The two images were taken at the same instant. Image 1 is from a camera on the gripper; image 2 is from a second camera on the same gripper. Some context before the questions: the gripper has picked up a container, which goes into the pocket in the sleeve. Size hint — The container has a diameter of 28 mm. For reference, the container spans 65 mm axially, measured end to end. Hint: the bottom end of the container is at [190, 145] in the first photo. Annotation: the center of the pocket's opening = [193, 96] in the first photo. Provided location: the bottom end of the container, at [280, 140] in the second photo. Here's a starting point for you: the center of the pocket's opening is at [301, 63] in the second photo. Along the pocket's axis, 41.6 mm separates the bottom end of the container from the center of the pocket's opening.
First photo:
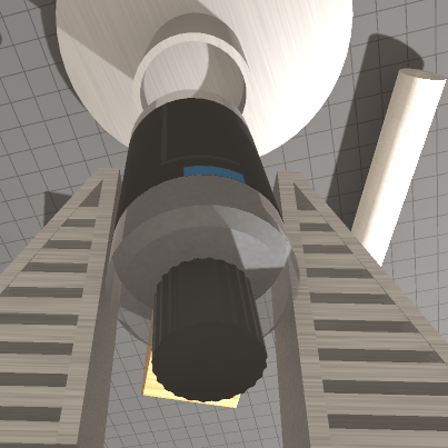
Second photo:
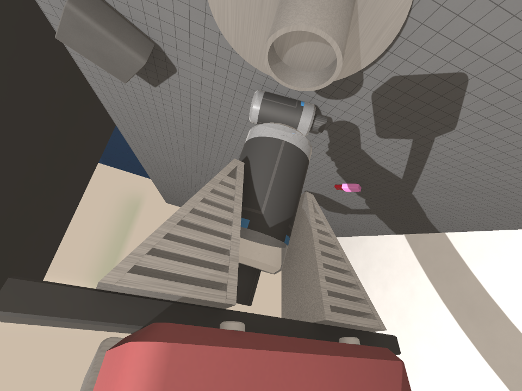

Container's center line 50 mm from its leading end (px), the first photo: [202, 282]
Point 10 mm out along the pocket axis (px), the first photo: [192, 106]
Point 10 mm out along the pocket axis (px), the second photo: [296, 80]
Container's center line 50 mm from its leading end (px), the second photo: [245, 255]
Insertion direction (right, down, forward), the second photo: [0.25, -0.93, 0.26]
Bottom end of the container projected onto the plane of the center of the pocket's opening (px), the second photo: [300, 63]
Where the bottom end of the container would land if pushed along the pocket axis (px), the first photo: [193, 95]
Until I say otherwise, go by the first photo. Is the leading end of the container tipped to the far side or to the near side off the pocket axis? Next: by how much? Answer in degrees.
Near side, 2°
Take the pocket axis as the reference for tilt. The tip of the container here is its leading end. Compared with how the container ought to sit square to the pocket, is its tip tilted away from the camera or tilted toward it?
Toward it
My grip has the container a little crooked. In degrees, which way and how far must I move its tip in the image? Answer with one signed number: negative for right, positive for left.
-3°
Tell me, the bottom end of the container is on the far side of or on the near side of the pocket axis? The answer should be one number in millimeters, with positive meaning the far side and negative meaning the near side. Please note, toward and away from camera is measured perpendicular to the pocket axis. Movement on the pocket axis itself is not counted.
-0.3
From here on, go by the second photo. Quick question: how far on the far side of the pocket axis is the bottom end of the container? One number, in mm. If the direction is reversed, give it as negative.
0.3
